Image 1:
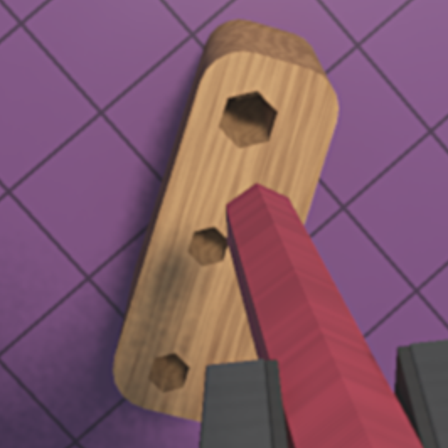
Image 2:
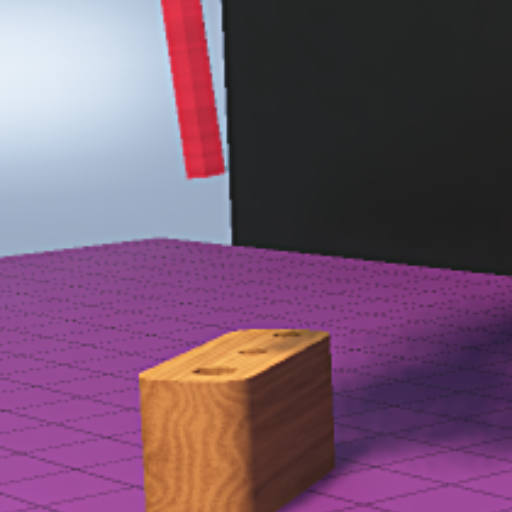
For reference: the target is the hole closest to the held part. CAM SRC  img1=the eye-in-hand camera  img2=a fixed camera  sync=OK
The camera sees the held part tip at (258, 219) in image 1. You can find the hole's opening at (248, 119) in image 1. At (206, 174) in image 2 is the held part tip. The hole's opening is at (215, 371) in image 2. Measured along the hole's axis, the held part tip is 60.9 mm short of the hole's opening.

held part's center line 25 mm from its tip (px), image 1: (280, 276)
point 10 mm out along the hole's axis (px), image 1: (249, 131)
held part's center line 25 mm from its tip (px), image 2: (194, 93)
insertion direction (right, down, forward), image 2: [0.04, 1.00, 0.09]
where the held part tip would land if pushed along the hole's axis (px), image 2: (215, 371)
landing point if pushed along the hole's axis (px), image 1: (248, 119)
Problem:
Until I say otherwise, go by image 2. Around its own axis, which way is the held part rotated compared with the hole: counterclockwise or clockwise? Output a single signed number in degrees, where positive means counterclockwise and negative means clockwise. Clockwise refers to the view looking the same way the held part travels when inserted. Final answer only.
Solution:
20
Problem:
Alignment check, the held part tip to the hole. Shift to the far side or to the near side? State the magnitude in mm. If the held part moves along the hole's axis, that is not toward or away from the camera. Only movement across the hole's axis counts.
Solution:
0.1 mm to the far side
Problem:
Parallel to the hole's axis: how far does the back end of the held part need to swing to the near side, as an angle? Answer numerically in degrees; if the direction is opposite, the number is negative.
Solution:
-4
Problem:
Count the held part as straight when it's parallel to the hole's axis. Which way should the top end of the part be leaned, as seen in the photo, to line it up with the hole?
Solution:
Right
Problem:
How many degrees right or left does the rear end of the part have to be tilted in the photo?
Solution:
6° right.
